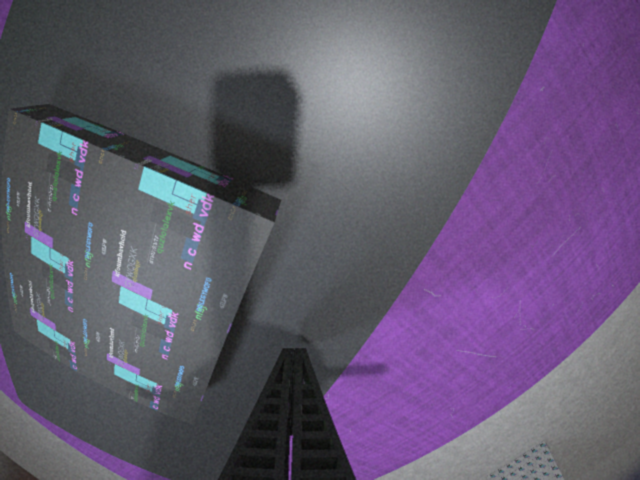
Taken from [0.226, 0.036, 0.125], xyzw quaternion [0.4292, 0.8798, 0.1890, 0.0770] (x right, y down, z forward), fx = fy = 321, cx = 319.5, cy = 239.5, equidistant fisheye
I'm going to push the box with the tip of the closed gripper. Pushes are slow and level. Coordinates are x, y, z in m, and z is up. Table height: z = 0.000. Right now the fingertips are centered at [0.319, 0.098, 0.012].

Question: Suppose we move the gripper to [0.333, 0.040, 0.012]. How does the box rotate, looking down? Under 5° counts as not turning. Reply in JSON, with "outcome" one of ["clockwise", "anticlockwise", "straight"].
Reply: {"outcome": "straight"}

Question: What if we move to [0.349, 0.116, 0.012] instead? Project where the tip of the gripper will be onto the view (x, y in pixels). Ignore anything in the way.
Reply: [289, 400]

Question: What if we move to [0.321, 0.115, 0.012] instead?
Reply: [318, 374]
